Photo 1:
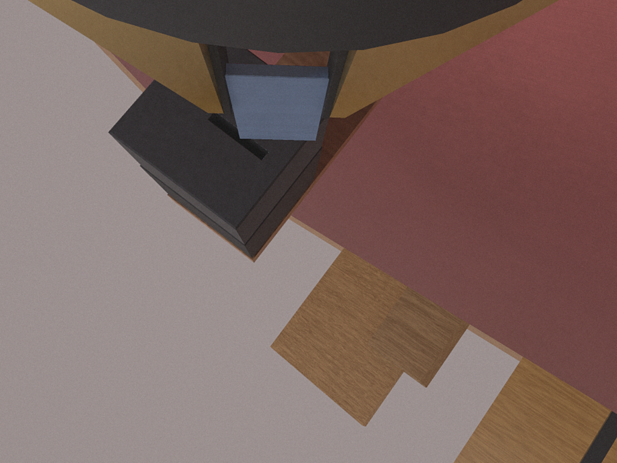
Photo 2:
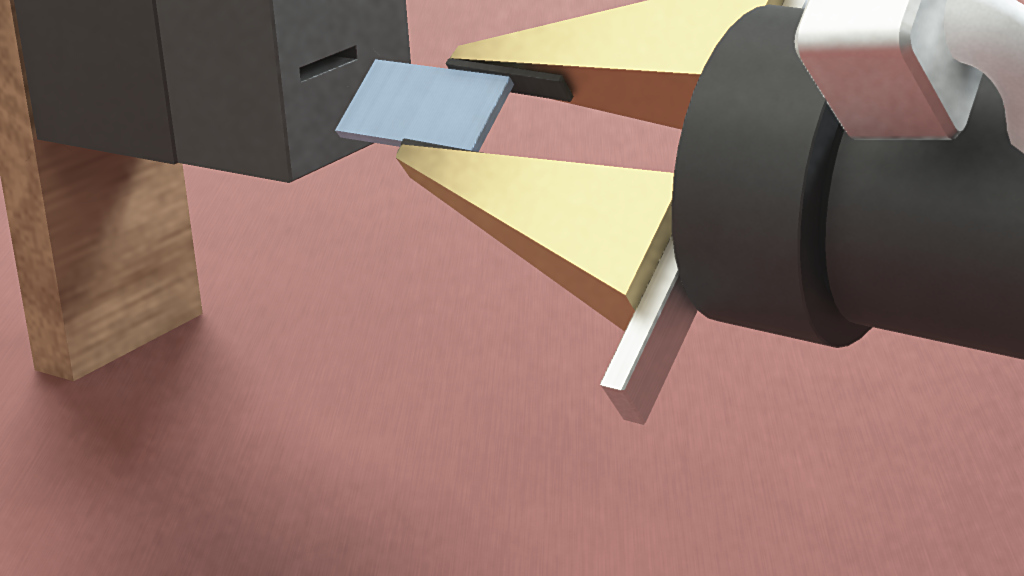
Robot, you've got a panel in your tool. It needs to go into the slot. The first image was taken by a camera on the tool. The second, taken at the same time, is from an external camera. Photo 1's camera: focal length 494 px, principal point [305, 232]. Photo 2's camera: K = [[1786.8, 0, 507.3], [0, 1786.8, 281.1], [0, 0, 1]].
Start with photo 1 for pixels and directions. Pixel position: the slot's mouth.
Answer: [238, 135]
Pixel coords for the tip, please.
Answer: [277, 135]
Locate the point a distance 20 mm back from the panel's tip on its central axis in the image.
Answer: [277, 109]
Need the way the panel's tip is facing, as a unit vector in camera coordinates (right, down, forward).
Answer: [-0.05, 0.14, 0.99]
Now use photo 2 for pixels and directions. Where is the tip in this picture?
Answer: [357, 98]
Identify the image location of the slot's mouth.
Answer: [329, 63]
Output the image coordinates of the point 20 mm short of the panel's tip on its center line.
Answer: [419, 106]
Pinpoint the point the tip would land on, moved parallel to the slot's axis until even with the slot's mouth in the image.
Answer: [292, 88]
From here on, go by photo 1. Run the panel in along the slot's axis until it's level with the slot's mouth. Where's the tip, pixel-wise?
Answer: [278, 156]
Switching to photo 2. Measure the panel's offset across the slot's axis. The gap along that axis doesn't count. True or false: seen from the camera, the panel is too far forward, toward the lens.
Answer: True
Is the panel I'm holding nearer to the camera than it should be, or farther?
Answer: It's nearer than it should be.
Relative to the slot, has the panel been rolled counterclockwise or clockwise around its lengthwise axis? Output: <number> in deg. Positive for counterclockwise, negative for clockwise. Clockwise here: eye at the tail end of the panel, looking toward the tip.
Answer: +36
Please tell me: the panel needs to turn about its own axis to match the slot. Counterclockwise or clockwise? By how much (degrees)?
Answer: 36 deg clockwise
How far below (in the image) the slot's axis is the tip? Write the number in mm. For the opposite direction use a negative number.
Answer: +8.0
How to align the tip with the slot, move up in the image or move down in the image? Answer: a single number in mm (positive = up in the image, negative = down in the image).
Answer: +8.0
